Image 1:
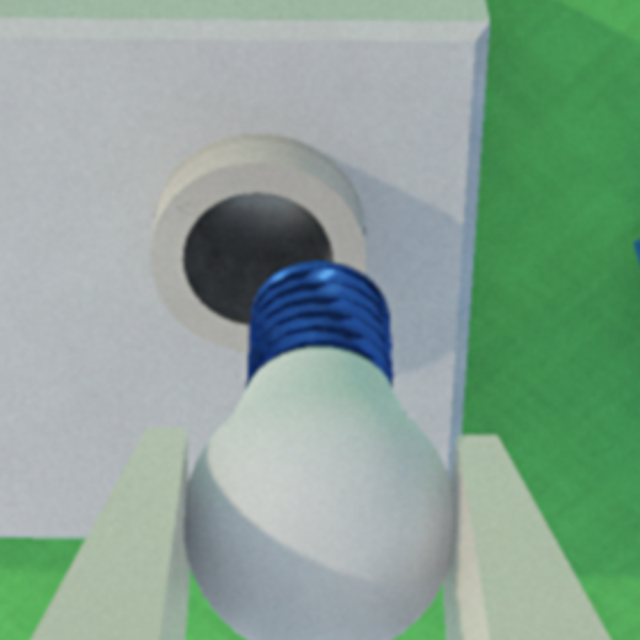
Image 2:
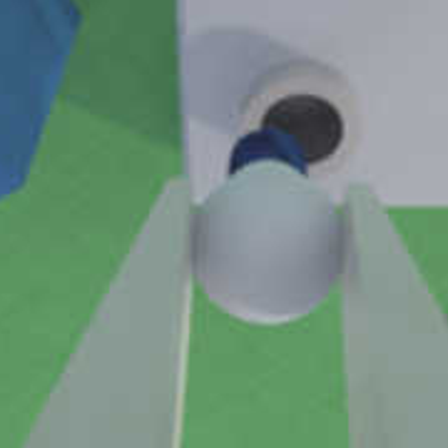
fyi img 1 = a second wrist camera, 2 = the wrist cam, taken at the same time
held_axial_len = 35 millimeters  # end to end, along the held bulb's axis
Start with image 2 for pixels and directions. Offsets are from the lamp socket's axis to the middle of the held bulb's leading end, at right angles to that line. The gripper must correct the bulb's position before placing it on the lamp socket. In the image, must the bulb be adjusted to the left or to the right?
To the right

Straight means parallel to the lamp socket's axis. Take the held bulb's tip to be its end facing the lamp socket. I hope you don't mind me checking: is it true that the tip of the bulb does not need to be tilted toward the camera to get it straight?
No

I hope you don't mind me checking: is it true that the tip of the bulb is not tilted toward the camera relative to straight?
Yes
